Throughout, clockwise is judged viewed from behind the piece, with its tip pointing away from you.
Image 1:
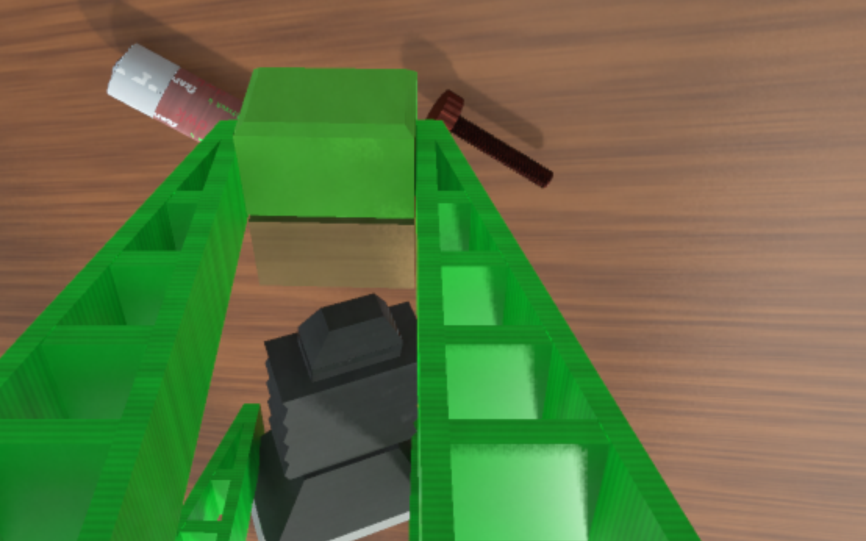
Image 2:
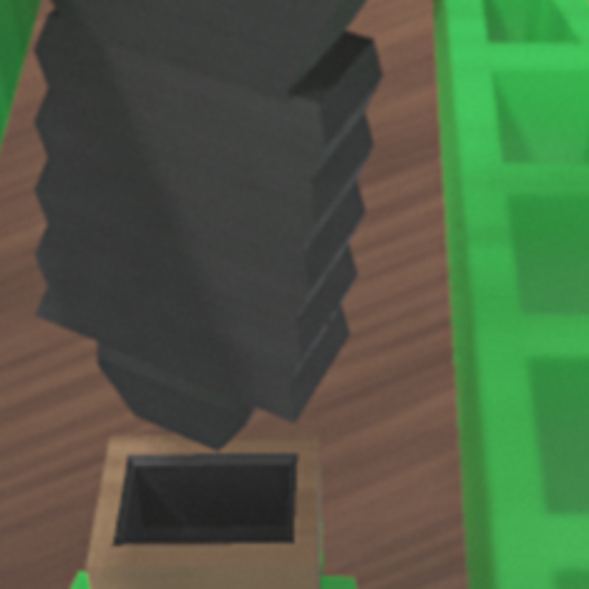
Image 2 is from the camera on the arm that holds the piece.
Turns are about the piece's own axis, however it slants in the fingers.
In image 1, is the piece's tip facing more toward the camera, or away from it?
Toward
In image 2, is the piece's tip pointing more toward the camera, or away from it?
Away
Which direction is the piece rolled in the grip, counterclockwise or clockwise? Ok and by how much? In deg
Clockwise, 23 deg
